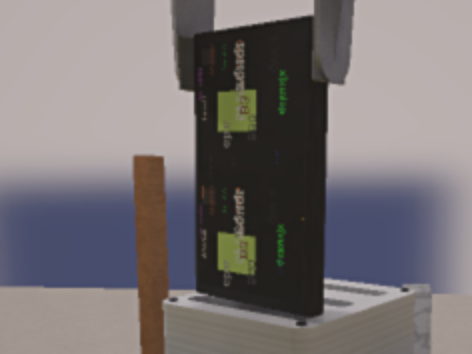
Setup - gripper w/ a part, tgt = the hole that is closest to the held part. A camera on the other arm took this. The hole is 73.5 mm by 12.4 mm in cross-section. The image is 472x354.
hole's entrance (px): (247, 306)
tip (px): (255, 302)
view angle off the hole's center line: 77 deg
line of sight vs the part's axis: 77 deg
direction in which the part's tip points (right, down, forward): [-0.01, 0.99, 0.14]
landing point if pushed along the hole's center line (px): (255, 309)
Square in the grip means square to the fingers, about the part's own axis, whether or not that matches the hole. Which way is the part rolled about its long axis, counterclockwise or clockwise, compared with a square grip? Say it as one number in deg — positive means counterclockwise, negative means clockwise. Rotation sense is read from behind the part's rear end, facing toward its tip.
-2
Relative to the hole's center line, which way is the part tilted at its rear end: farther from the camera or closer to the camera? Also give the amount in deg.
1 deg closer
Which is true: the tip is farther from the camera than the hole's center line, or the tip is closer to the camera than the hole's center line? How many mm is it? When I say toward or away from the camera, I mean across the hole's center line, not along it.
Unclear from this view: somewhere between 12.0 mm closer and 5.0 mm farther. I'd look again from closer, or from another side.
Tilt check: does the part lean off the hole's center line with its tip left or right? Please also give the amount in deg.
2 deg left
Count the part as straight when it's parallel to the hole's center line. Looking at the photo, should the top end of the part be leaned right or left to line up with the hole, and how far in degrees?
Left, 2°
